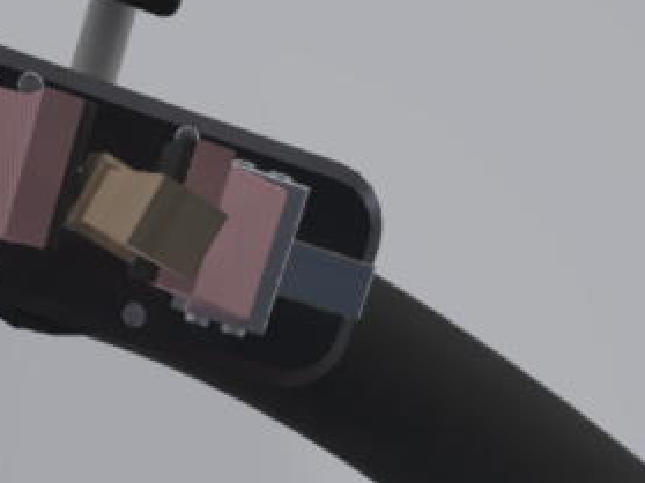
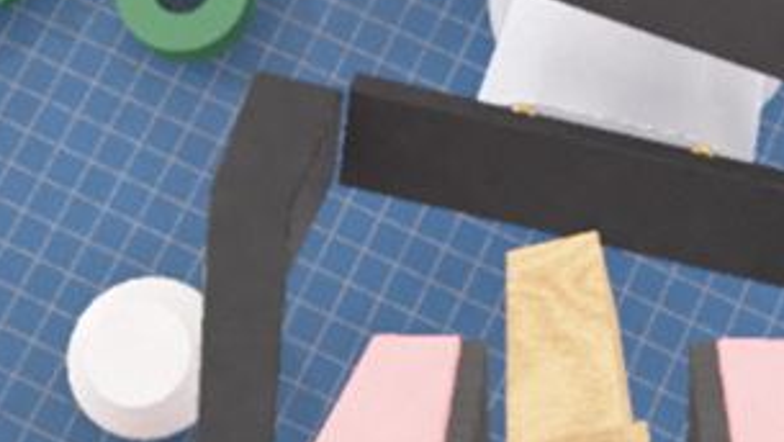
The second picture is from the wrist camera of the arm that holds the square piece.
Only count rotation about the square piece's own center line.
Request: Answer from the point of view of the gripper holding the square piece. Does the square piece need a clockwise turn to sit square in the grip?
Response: yes

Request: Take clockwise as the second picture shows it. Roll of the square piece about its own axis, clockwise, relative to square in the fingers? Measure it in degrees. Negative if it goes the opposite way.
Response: -13

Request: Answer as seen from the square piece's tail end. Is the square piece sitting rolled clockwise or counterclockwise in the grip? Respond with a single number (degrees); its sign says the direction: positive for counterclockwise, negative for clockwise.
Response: 13
